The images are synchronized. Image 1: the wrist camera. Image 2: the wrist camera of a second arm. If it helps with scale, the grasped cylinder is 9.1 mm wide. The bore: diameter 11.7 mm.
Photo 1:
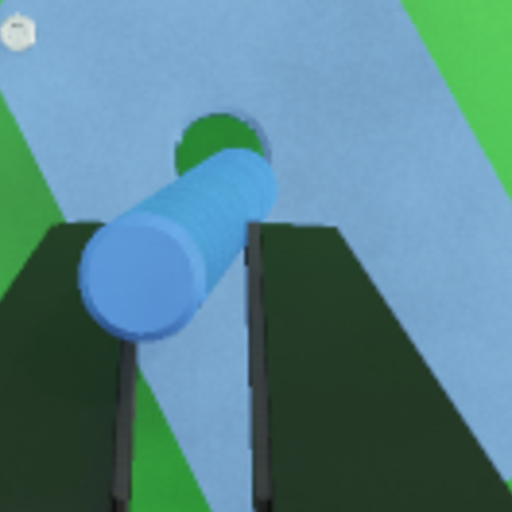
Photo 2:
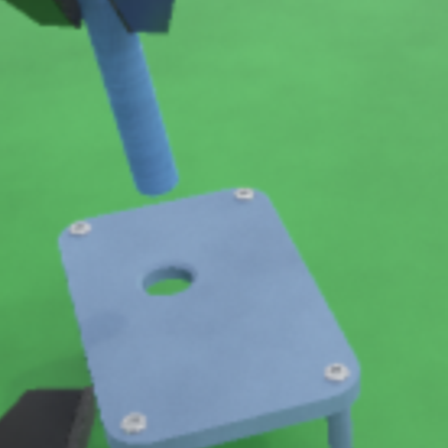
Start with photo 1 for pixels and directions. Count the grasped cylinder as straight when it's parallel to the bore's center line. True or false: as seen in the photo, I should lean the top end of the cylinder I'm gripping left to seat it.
False
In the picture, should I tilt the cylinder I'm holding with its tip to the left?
Yes
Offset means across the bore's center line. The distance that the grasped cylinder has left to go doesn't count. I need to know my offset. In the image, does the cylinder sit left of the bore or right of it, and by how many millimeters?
Right of it, 3.0 mm
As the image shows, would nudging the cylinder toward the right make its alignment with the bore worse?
Yes
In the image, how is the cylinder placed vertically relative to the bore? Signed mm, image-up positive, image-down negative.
-4.9 mm
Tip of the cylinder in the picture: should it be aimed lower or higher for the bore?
lower
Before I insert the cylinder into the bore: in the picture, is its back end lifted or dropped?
Dropped
